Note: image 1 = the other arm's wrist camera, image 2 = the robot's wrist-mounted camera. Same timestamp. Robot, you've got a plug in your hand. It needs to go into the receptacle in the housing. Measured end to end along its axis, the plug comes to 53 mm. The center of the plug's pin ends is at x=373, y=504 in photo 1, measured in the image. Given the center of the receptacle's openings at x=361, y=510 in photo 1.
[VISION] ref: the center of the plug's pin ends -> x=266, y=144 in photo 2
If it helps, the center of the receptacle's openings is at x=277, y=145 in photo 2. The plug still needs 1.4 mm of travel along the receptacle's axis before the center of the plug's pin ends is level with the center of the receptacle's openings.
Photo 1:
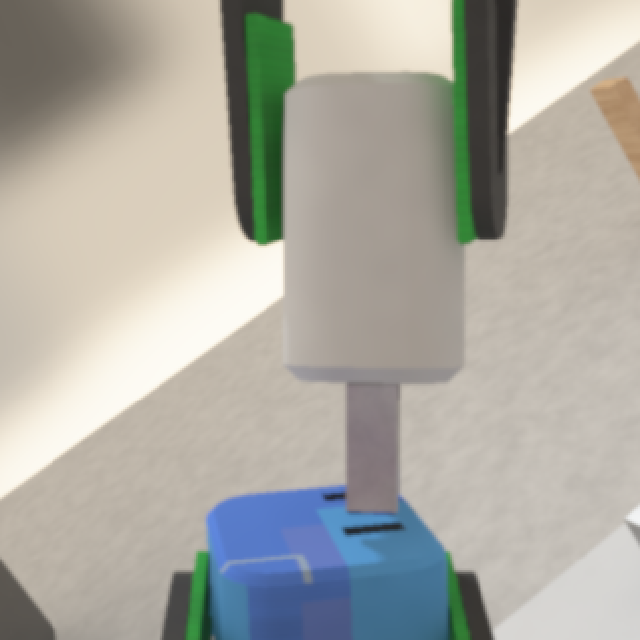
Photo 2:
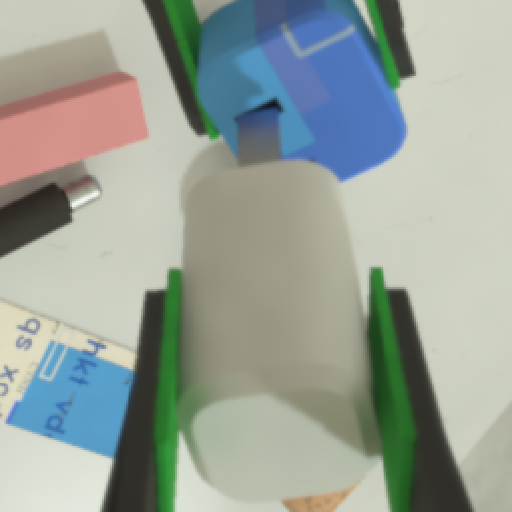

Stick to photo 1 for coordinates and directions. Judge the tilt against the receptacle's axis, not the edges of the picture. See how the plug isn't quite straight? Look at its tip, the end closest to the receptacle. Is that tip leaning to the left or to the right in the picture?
Left
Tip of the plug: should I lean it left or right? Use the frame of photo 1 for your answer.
Right.
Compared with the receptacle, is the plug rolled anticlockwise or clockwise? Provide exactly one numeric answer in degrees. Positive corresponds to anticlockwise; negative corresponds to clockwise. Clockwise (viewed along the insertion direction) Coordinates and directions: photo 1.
-16.1
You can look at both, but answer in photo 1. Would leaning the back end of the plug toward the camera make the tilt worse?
No
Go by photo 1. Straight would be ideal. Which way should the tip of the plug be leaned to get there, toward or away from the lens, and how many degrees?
Away from the lens, 9.5°
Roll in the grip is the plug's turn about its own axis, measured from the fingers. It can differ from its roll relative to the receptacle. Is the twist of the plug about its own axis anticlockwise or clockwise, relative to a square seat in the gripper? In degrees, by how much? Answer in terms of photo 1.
Anticlockwise, 12.0 degrees
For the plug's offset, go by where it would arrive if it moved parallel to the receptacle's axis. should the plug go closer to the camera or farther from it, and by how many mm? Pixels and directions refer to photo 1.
farther from the camera, 1 mm
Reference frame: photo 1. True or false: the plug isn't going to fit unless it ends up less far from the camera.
False
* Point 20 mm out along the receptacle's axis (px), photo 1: x=356, y=358
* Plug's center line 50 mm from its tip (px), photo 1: x=375, y=114
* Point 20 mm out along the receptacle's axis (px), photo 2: x=283, y=217
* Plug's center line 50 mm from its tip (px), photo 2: x=279, y=422
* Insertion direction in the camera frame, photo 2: [0.01, -0.38, 0.93]
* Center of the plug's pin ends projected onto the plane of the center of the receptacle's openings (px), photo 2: x=265, y=139
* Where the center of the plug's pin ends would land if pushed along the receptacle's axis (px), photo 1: x=374, y=514
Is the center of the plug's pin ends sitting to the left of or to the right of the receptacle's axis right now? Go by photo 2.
Left
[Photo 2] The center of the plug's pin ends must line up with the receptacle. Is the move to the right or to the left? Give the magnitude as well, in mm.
Right, 2 mm
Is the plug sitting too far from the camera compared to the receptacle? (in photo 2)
No
